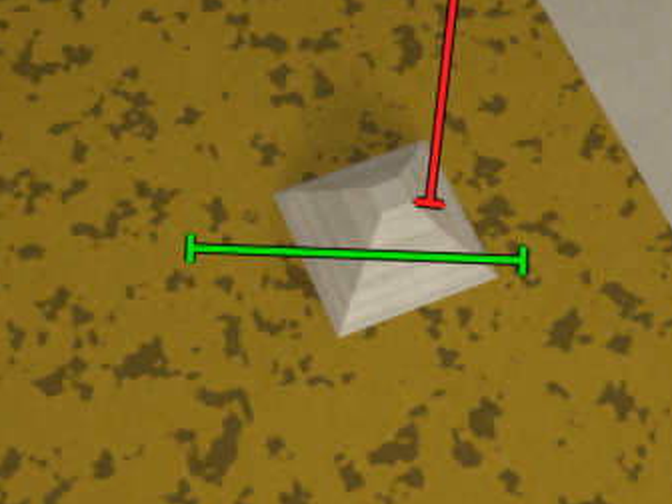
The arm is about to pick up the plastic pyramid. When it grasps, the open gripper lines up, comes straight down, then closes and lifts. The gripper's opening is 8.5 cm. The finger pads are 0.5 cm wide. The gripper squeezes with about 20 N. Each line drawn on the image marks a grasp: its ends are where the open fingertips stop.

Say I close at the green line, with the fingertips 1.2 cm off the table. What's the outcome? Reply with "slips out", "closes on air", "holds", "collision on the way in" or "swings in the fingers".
slips out
